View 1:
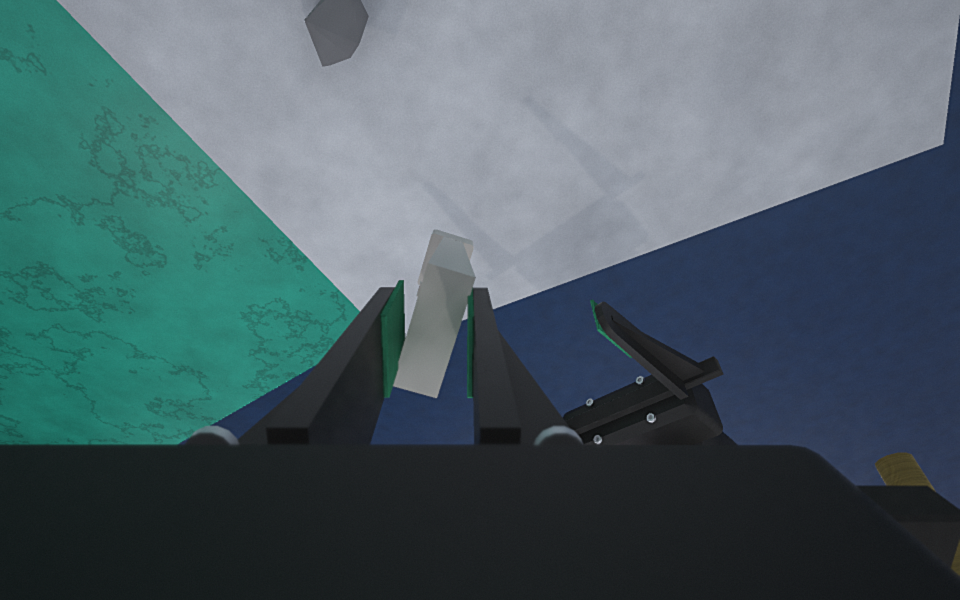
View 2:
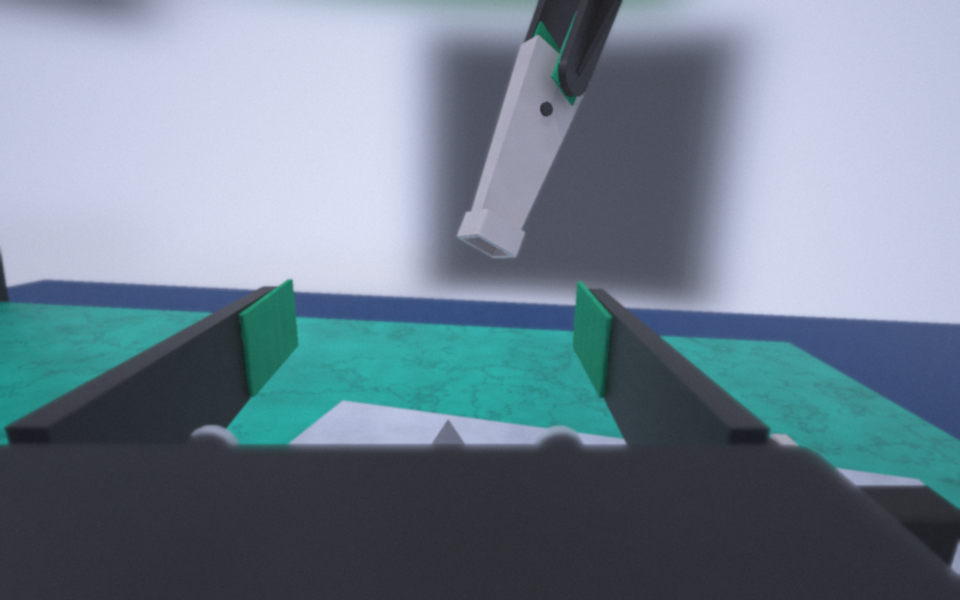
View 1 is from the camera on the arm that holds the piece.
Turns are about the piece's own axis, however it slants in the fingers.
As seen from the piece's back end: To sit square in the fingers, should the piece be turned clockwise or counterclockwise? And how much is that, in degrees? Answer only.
Counterclockwise, 17 deg
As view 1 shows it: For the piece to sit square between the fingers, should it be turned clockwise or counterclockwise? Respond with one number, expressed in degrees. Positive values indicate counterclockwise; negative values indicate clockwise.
17
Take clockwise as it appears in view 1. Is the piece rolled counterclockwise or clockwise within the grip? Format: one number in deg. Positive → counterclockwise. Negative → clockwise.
-17
